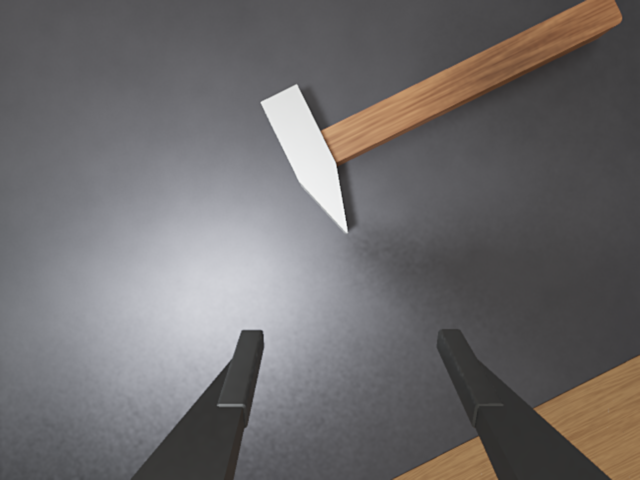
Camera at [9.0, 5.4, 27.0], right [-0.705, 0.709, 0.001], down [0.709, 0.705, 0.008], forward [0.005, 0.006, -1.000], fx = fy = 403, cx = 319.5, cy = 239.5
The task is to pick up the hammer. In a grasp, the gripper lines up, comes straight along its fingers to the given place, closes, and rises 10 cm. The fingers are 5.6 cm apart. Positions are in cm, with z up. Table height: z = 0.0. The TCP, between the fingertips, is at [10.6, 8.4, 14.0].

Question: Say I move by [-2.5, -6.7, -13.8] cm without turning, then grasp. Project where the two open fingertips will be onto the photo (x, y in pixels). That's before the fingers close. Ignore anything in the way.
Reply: [247, 189] and [332, 189]

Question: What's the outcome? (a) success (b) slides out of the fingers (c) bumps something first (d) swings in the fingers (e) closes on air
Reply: c
